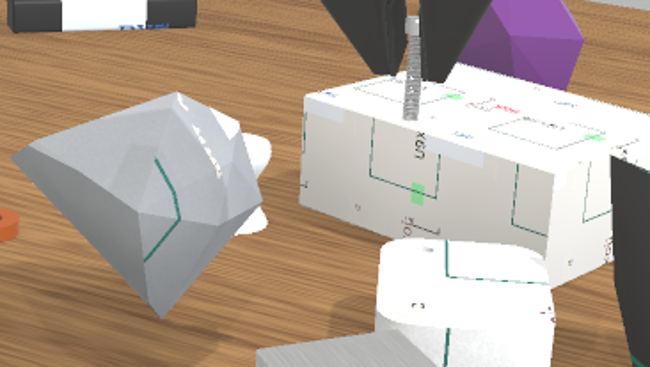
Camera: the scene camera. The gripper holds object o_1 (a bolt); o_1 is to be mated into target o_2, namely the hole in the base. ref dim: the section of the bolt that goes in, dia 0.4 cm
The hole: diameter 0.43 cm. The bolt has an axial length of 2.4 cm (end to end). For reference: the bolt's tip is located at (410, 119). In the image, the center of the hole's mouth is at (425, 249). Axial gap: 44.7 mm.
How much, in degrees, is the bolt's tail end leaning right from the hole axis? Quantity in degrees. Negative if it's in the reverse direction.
0.9
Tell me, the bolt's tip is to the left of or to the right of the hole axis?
left
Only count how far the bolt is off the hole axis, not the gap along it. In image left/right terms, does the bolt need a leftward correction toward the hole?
No
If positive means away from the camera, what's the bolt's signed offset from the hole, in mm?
-29.8 mm
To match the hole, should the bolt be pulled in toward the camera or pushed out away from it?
Pushed out
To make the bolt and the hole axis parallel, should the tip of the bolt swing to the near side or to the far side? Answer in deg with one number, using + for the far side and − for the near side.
1.8
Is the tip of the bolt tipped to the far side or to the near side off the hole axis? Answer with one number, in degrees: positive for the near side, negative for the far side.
1.8
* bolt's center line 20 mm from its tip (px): (417, 36)
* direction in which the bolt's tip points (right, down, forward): [-0.09, 0.94, 0.33]
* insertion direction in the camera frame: [-0.07, 0.93, 0.36]
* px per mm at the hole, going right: 3.7
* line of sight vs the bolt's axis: 75.2°
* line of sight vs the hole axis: 68.5°
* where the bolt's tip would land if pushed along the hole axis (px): (397, 291)
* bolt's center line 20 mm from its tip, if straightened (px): (416, 37)
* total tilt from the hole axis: 2.1°
